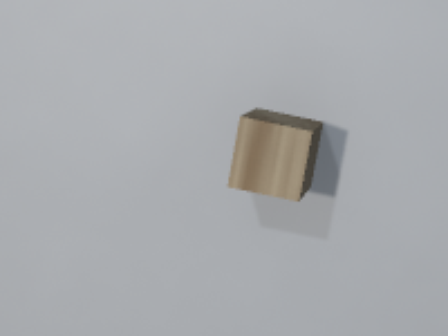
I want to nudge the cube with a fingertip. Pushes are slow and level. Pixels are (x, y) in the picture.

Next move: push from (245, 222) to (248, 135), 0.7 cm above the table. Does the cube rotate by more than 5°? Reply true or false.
true
